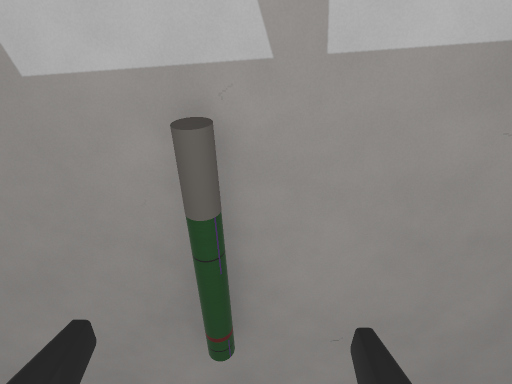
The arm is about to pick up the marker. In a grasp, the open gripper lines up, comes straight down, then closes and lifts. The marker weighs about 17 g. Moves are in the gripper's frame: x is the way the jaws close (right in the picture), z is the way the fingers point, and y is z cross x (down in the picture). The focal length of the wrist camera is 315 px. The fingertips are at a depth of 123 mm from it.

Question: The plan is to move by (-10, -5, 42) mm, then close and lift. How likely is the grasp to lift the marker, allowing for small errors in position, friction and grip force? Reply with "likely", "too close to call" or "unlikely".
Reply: likely
